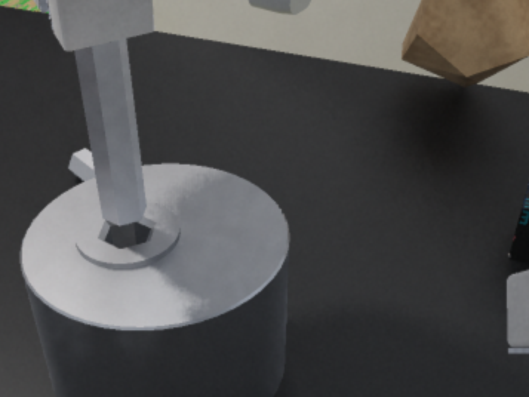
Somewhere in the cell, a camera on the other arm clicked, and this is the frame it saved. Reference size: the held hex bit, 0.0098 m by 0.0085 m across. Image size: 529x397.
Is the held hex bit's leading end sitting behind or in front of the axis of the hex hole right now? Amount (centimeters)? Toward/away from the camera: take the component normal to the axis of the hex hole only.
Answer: 0.01 cm behind

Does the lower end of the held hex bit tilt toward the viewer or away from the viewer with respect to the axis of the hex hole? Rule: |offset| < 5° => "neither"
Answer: neither
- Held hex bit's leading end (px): [125, 214]
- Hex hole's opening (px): [127, 230]
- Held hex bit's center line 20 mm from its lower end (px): [112, 128]
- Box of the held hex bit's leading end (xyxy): [106, 204, 143, 225]
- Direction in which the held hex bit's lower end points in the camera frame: [0.11, 0.72, 0.69]
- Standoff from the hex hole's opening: 0.40 cm
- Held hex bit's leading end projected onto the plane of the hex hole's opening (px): [127, 230]
